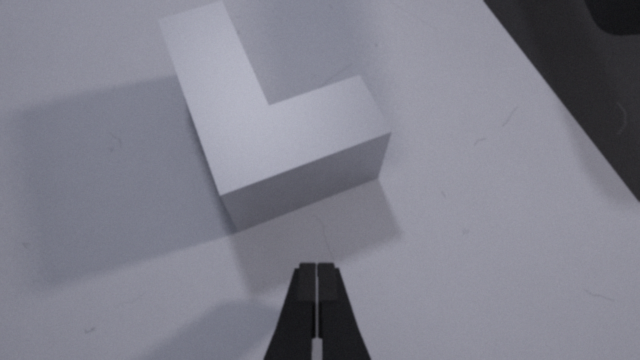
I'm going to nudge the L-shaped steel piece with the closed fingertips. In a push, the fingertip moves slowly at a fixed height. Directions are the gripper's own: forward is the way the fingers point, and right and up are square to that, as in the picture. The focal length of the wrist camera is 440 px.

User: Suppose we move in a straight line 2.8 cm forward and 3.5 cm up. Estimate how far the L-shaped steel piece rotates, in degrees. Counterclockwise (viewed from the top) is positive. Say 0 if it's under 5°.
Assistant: 15

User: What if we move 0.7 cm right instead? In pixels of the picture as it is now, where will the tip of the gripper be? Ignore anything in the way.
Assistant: (337, 279)

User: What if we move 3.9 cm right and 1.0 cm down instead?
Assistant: (435, 305)

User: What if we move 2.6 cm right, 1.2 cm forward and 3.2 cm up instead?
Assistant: (394, 173)
